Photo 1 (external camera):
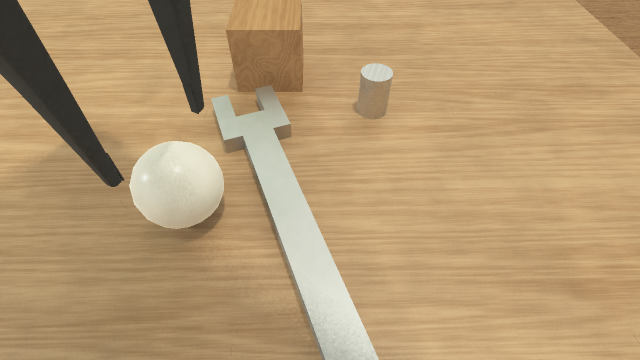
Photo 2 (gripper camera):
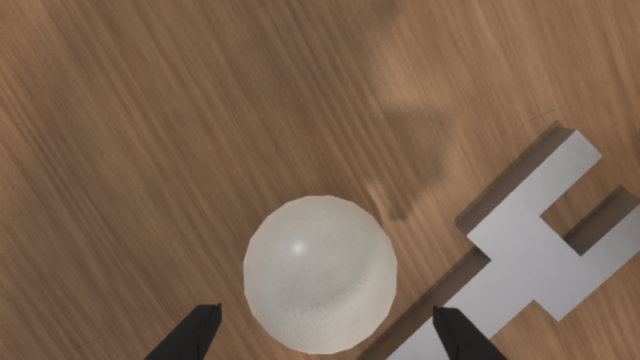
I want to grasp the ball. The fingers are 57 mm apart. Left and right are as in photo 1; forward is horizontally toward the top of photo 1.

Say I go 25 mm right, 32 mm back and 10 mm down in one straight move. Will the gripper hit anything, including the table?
No.
